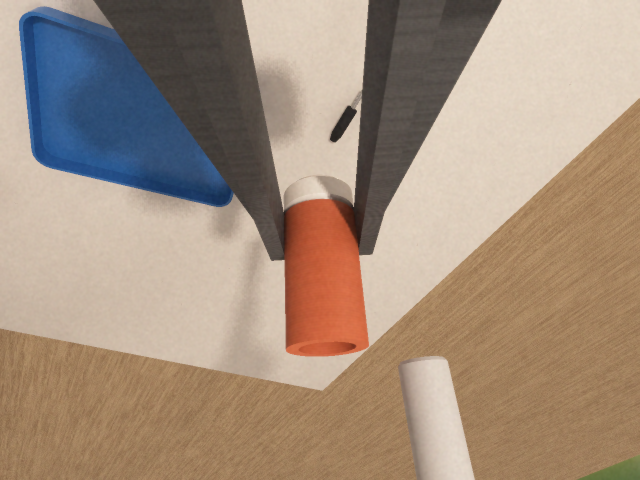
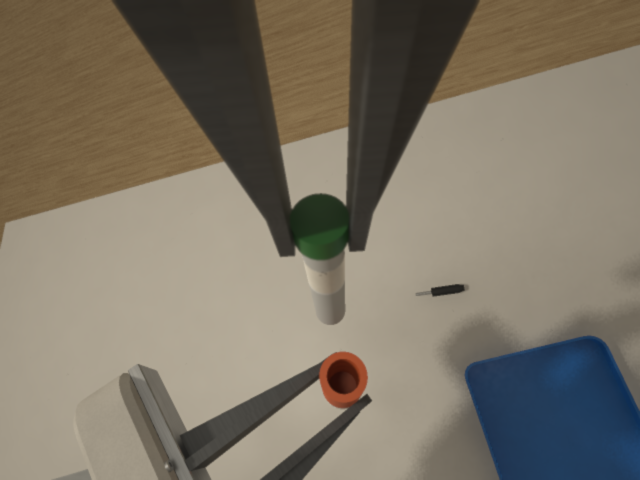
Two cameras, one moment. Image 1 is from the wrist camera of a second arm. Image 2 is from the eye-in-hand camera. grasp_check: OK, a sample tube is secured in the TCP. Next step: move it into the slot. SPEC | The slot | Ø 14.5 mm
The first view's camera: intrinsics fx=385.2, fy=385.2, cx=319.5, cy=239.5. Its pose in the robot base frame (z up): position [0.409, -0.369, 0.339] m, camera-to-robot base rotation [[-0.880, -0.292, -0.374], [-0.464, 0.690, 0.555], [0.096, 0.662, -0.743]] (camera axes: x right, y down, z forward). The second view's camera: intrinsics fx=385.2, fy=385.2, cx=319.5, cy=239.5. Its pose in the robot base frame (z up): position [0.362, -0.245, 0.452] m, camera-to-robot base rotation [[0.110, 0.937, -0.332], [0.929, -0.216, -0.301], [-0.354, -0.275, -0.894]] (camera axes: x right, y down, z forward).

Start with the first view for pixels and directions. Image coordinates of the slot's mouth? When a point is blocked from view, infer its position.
(327, 348)

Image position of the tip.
(421, 360)

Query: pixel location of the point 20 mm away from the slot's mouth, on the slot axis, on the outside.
(333, 438)

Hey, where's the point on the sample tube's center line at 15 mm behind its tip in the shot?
(433, 421)

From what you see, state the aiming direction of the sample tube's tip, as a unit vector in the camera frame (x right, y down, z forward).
[-0.08, -0.88, 0.47]

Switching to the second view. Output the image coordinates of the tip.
(330, 311)

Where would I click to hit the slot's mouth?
(343, 376)

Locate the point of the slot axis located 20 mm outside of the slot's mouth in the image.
(344, 368)

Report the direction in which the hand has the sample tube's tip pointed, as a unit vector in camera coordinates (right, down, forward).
[0.06, 0.47, 0.88]

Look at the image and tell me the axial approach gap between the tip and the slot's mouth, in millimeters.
2 mm

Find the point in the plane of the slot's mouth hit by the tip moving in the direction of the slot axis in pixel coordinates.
(330, 312)

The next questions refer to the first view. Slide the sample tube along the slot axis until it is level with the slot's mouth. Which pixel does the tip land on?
(420, 351)

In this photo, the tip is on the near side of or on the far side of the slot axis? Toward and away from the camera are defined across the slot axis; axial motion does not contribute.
Far side

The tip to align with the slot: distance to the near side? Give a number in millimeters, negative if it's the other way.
15

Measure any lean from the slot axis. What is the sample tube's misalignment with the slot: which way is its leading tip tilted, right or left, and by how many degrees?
Left, 2 degrees

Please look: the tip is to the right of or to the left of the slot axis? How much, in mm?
Right, 24 mm

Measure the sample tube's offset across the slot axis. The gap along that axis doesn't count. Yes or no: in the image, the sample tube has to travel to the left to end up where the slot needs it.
Yes

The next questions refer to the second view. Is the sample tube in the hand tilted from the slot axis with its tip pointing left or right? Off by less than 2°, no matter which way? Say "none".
none
